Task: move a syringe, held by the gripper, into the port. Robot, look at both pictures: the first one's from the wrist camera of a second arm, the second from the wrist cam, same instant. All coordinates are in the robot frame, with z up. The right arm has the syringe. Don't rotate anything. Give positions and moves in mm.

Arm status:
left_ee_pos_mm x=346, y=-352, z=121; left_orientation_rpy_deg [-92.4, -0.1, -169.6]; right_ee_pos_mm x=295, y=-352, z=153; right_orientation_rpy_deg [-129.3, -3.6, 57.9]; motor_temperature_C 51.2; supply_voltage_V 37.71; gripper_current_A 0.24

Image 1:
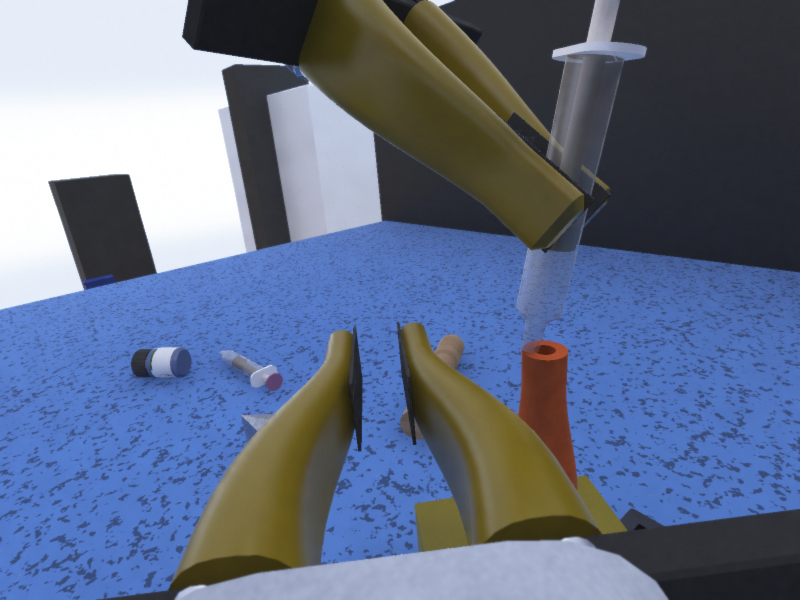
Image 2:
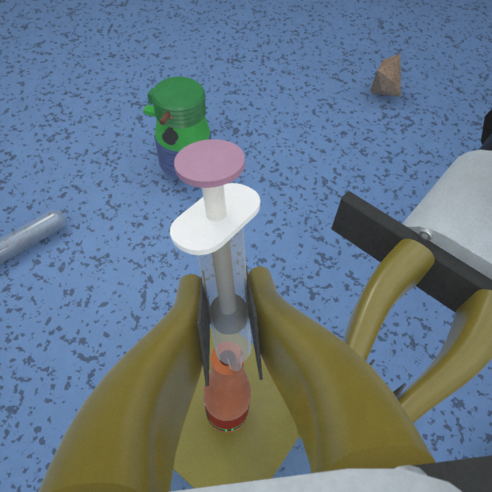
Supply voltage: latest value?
37.71 V
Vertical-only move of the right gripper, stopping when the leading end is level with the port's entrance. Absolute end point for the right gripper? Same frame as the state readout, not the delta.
x=295, y=-352, z=153
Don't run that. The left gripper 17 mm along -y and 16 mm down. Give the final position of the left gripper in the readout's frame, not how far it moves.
x=346, y=-369, z=105
